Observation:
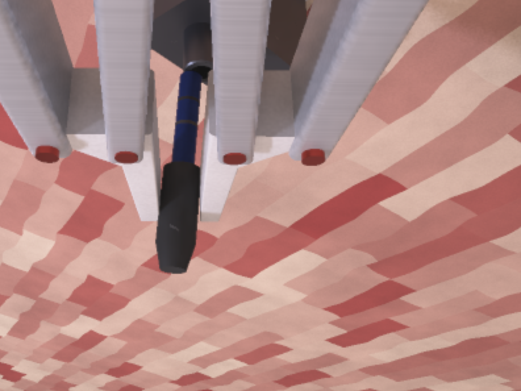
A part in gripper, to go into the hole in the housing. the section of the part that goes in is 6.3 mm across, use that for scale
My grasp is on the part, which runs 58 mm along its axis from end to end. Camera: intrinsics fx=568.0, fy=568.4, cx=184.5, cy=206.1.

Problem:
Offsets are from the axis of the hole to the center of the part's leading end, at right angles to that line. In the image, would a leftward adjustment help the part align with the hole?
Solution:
No
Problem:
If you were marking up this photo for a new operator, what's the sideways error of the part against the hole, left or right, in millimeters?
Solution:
Left, 3.0 mm
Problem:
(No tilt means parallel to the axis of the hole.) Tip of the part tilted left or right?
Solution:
Right
